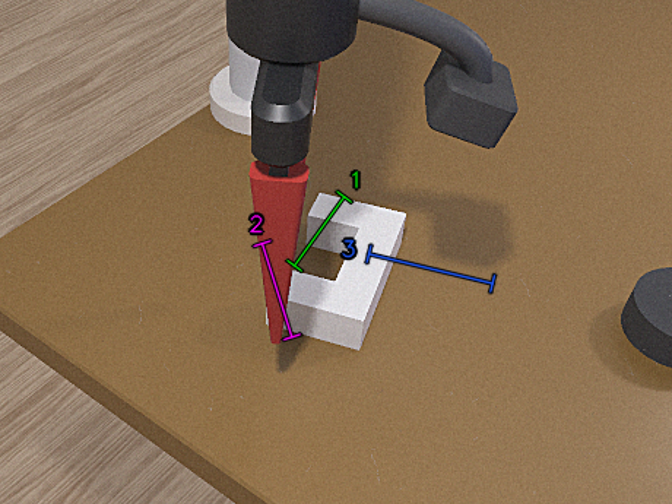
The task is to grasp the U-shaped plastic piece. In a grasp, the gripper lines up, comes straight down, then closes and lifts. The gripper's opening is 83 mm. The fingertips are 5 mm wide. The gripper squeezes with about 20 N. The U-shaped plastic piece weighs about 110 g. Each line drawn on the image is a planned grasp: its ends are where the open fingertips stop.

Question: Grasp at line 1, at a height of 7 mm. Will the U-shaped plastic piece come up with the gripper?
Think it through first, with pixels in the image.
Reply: Open fingertips: (294, 265) and (344, 196)
Way in: clear.
The fingers overlap it by 20 mm from their tips.
Width at the pads: 26 mm
Once gripped, the pads press on it about 5° from head-on.
Weight: about 110 g
Center of mass: (346, 269), 50 mm horizontally from the middle of where it's gripped
The pads can hold that.
Answer: Yes
